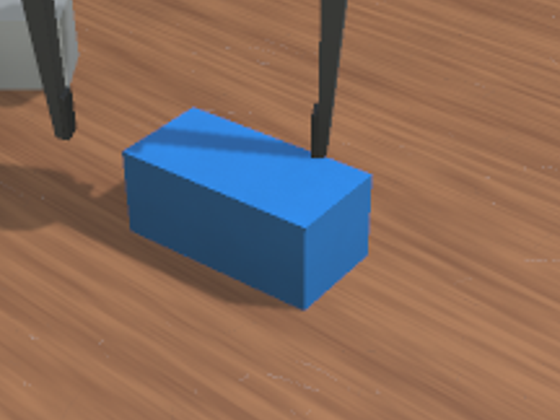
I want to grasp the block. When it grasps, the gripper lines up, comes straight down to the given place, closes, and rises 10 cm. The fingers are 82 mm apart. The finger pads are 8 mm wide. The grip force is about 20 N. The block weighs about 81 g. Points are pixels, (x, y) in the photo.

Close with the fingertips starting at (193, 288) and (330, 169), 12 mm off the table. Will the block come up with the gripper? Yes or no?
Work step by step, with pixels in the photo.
Way in: clear.
The fingers overlap it by 21 mm from their tips.
Width at the pads: 36 mm
Once gripped, the pads press on it head-on.
Weight: about 81 g
Center of mass: (245, 204), 9 mm horizontally from the middle of where it's gripped
The pads can hold that.
Answer: Yes
